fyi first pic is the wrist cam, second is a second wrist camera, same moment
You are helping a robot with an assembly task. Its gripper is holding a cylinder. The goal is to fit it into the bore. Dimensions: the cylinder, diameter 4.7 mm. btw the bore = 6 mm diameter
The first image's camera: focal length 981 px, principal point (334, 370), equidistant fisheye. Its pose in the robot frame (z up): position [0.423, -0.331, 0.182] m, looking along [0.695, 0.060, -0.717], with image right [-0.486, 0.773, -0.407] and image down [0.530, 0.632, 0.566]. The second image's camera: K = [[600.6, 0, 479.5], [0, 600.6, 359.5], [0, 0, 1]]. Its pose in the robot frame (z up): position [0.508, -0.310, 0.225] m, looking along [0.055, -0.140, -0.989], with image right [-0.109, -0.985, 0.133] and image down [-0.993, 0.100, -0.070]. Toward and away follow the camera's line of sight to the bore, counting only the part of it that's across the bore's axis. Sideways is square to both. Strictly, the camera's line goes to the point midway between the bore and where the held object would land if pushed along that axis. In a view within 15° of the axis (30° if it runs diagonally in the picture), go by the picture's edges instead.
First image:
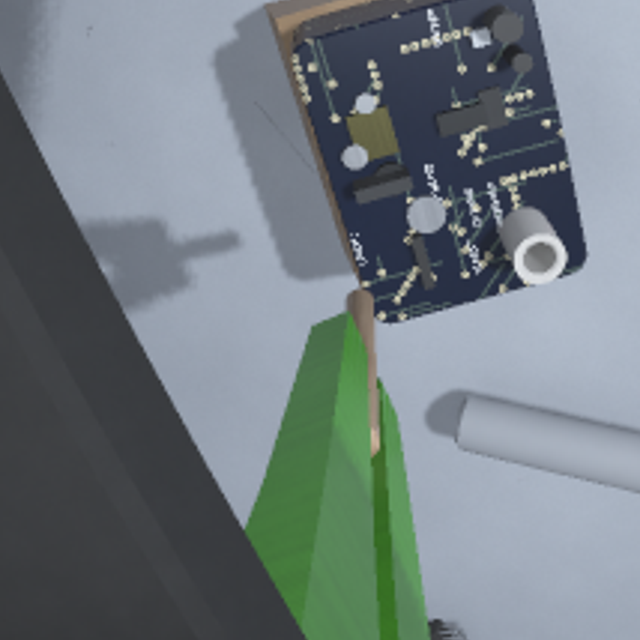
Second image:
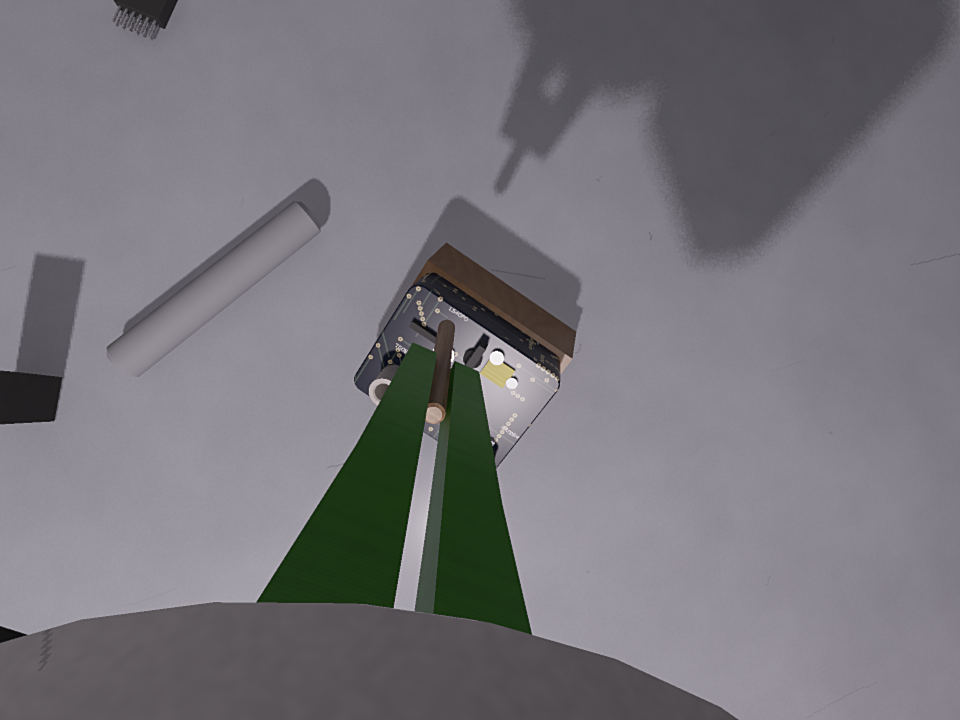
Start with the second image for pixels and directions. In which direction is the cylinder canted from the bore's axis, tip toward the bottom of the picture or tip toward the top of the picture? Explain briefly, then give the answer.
Tip at (446, 326)
50 mm back along its center line: (434, 407)
If it were straight, that would be at (401, 393)
The difference has a component of 14.2 px toward the bottom of the picture
At about 4.56 px/mm, that's 14.2 / 4.56 = 3.1 mm
Its back end leans asin(3.1 / 50) = 4° that way, so its tip points toward the top of the picture
Final answer: Up
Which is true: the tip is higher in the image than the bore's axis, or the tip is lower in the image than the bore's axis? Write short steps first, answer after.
Tip at (446, 326), bore at (383, 393)
Gap along the axis ≈ 6.9 mm
Pushed straight in, it lands at (451, 320)
Its miss has a component of 75.5 px toward the top of the picture
Scale that way ≈ 3.16 px/mm
Offset = 75.5 / 3.16 = 23.9 mm
Final answer: Higher
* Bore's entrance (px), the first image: (540, 259)
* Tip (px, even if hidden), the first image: (359, 301)
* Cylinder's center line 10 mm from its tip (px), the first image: (359, 321)
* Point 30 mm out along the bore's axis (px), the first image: (584, 341)
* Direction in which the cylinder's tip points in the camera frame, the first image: [0.02, -0.38, 0.92]
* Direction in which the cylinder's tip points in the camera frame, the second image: [0.00, -0.38, 0.92]
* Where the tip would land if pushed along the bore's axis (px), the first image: (357, 283)
